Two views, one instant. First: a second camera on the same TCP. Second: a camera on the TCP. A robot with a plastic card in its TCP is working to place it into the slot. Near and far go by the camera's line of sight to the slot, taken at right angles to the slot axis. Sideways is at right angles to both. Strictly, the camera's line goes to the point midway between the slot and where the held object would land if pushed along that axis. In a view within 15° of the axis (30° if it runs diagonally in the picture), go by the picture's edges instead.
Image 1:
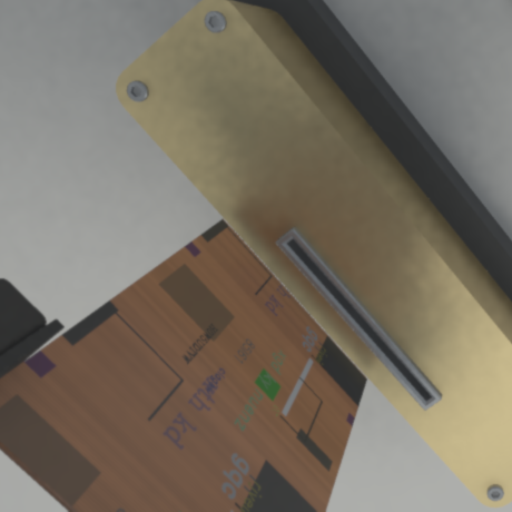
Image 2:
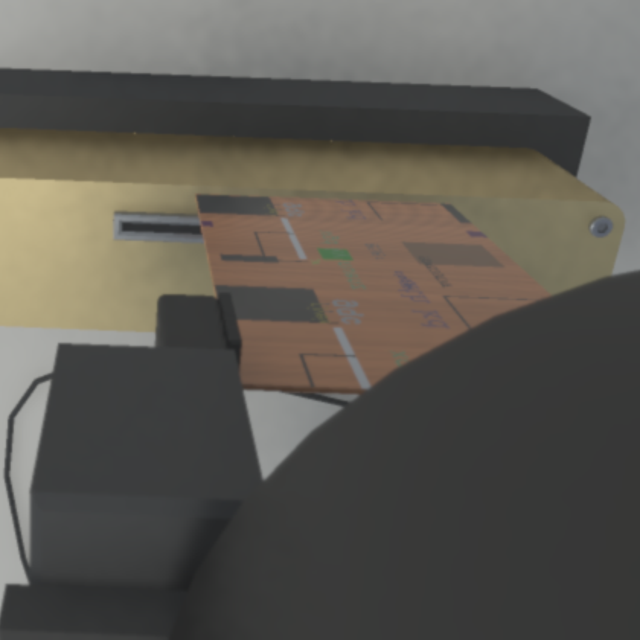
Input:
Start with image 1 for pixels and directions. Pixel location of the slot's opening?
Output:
(361, 324)
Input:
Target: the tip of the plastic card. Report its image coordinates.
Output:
(296, 302)
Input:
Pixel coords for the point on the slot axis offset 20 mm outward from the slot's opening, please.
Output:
(349, 358)
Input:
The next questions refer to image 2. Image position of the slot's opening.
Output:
(248, 233)
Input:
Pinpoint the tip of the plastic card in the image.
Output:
(322, 200)
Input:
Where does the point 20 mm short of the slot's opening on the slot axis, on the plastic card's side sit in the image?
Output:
(259, 268)
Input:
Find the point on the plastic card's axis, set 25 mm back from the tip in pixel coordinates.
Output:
(347, 238)
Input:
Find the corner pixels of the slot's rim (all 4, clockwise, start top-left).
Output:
(123, 223), (375, 233), (373, 242), (122, 232)
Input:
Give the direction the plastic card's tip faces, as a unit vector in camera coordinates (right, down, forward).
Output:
[0.02, -0.36, 0.93]
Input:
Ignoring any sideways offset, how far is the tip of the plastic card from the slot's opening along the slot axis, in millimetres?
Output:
1.2 mm
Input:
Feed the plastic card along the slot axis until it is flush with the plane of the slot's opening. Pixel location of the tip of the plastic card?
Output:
(321, 198)
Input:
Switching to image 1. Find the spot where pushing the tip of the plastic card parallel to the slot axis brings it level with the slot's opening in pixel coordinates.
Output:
(297, 300)
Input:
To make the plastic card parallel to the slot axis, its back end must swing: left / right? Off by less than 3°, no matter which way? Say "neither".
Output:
neither
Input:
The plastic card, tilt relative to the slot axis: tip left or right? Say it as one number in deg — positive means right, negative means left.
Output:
1
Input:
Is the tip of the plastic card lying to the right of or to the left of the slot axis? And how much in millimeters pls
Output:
17.0 mm left
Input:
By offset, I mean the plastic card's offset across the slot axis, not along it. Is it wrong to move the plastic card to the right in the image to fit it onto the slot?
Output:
No
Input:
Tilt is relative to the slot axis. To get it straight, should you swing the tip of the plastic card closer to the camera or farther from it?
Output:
farther
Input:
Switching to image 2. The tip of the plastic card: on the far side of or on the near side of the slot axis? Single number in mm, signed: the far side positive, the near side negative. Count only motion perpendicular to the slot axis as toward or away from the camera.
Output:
-0.8
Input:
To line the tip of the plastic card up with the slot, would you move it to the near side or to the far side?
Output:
far side
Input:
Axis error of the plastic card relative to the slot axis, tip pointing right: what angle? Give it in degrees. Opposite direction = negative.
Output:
-1
